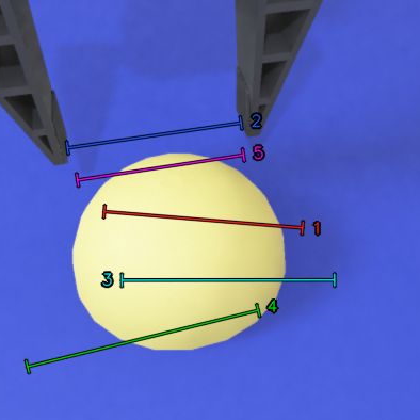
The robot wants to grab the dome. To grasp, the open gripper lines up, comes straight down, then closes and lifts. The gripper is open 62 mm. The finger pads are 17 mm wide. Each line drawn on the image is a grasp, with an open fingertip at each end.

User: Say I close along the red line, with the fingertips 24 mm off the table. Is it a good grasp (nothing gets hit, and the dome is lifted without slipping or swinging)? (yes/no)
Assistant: no
